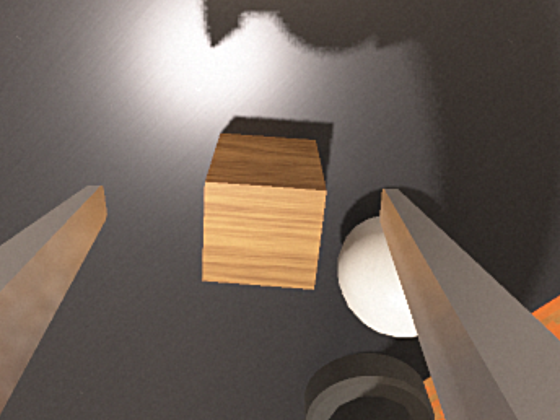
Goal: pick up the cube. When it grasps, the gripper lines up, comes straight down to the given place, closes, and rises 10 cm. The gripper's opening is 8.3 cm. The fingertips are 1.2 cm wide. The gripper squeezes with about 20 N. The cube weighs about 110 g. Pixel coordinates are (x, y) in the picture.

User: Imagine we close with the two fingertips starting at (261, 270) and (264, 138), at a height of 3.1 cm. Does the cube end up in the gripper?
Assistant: Yes.
